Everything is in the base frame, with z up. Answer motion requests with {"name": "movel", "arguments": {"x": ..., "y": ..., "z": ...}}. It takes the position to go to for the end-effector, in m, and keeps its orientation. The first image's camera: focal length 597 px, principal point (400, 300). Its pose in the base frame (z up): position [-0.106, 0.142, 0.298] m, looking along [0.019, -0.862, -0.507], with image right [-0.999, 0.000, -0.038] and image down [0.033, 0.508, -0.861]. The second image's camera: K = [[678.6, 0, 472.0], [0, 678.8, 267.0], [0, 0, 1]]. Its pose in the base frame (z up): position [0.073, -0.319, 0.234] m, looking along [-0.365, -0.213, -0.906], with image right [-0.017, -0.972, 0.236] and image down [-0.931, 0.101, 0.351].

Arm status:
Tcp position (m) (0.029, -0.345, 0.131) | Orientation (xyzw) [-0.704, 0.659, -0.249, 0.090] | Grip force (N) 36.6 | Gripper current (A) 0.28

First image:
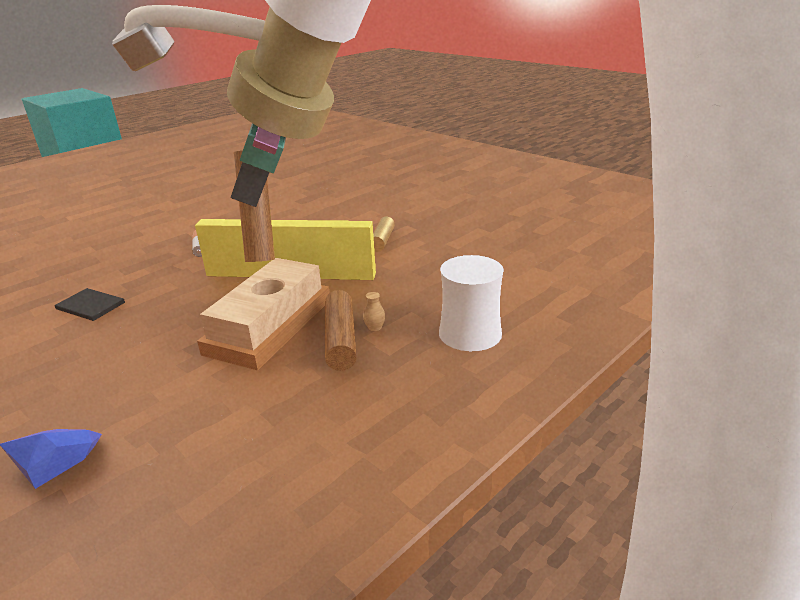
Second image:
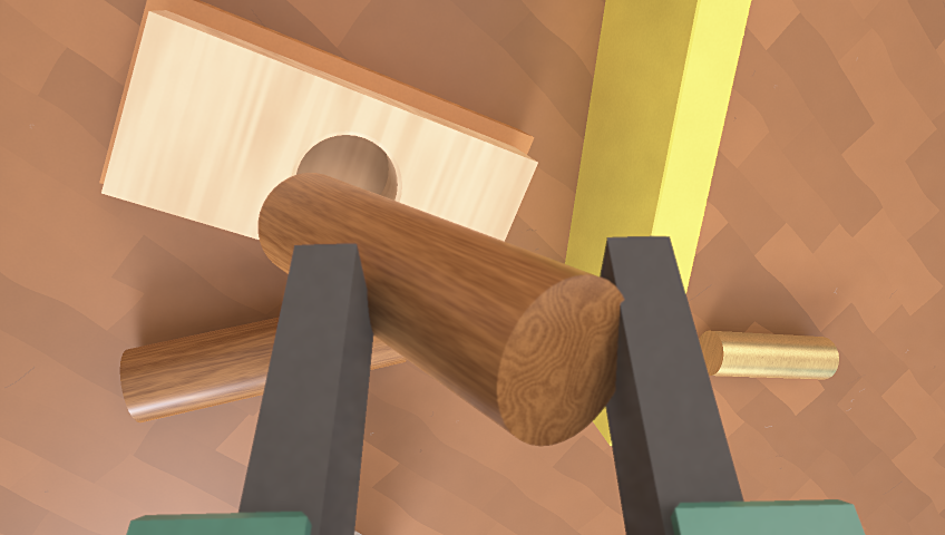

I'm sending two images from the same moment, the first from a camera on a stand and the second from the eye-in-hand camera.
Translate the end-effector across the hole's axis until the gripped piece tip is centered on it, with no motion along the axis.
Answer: {"name": "movel", "arguments": {"x": 0.030, "y": -0.356, "z": 0.131}}
